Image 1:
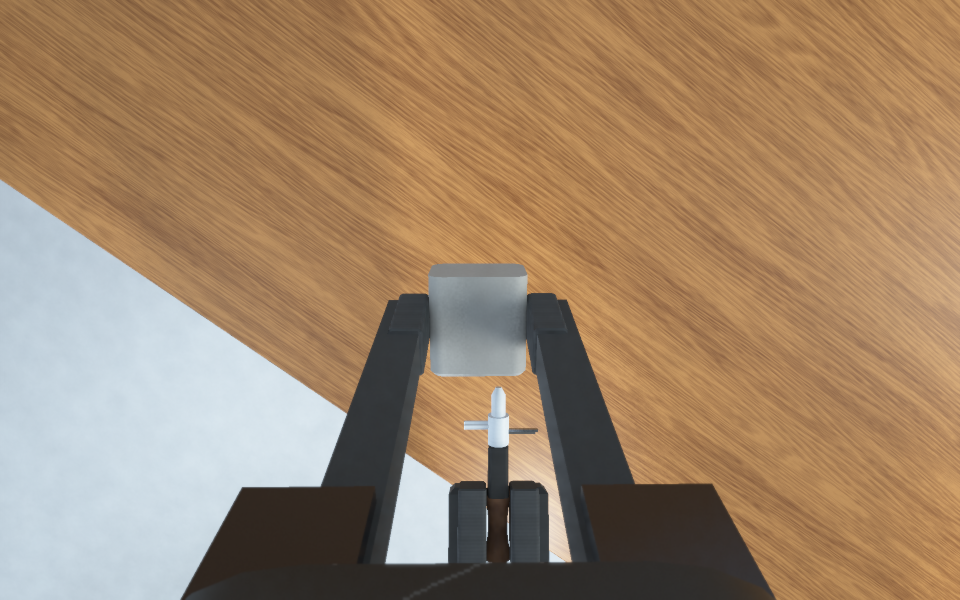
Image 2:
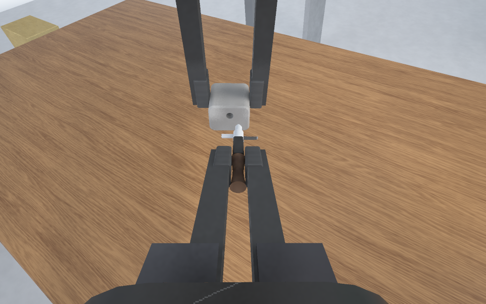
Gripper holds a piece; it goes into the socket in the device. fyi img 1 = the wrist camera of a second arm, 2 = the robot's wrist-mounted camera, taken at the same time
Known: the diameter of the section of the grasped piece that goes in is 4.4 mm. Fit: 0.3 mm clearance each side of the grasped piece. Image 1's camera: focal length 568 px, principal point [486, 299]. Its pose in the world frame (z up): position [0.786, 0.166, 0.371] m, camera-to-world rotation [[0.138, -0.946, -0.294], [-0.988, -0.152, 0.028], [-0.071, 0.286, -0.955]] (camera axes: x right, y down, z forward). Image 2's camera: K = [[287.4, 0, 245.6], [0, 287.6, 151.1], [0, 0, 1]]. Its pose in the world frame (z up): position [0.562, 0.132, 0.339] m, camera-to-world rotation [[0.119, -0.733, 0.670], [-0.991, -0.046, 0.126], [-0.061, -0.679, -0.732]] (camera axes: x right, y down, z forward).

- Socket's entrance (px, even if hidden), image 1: [479, 368]
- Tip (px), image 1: [498, 387]
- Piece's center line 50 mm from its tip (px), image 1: [497, 532]
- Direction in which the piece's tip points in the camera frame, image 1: [0.00, -0.99, -0.16]
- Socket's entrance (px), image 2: [229, 115]
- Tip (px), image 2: [238, 125]
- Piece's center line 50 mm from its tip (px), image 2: [238, 176]
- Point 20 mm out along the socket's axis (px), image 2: [229, 134]
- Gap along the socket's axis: 7.3 mm
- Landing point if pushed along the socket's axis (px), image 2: [238, 118]
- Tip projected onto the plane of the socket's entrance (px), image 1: [498, 365]
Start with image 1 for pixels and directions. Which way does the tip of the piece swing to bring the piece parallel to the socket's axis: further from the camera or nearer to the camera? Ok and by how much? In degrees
Nearer, 5°
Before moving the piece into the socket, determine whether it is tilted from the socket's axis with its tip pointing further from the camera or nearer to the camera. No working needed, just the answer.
Further
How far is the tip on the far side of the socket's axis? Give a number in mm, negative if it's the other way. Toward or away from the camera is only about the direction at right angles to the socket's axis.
2.6
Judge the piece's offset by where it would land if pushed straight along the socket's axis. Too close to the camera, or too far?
Too far.
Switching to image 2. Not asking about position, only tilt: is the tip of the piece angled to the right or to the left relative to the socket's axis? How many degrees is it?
0°
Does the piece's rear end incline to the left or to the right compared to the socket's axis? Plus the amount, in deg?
0°
